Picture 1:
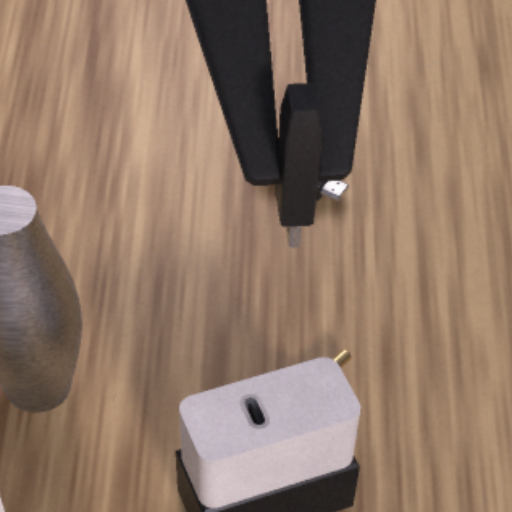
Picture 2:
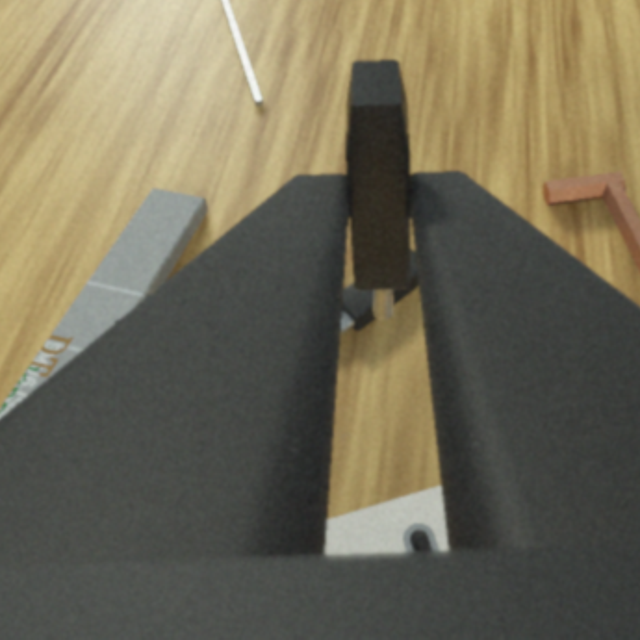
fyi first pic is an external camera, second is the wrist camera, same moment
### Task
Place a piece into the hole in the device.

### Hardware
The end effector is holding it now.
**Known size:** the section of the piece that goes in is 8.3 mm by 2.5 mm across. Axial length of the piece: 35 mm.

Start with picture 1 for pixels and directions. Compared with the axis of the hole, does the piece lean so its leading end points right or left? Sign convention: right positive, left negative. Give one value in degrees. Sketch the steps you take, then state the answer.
Leading end at (292, 234)
30 mm back along its center line: (301, 117)
If it were straight, that would be at (300, 118)
The difference has a component of 1.0 px right
At about 5.35 px/mm, that's 1.0 / 5.35 = 0.2 mm
Its upper end leans asin(0.2 / 30) = 0° that way
Final answer: 0
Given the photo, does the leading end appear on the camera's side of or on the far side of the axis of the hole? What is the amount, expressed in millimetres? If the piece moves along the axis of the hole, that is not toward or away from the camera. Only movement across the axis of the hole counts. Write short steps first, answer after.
Picture 1: leading end at (292, 234), hole at (254, 411)
Picture 2: leading end at (382, 295), hole at (424, 554)
Let g be the gap along the axis, d the offset away from picture 1's camera, and s the offset to the right in picture 1
s ≈ 6.6 mm
In picture 1 it looks 36.9 mm out along the axis: 0.6 g + 0.8 d - 0.01 s = 36.9
In picture 2 it looks 29.9 mm out along the axis: 0.41 g - 0.91 d + 0.06 s = 29.9
Solving: g = 65.5 mm, d = -2.9 mm
Final answer: 2.9 mm to the camera's side
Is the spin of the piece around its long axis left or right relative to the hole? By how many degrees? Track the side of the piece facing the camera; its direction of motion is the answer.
15 degrees left
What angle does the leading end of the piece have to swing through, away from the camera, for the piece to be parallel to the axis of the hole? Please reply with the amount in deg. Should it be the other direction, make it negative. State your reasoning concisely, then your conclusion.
If it were straight, the piece would be seen about 45° from end-on
It's seen about 45° from end-on
Its upper end leans 45 - 45 = 0°
Final answer: 0
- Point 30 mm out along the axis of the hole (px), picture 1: (257, 334)
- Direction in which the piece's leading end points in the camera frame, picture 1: [0.00, 0.54, 0.84]
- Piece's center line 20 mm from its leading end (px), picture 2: (379, 184)
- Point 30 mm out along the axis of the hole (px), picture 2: (427, 464)
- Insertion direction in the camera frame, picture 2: [0.00, 0.76, 0.64]
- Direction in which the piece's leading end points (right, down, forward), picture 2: [0.00, 0.76, 0.65]
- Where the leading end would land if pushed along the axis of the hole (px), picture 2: (388, 534)
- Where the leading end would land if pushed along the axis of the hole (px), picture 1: (280, 421)
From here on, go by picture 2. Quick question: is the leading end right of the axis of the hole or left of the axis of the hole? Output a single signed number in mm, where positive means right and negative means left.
-6.2
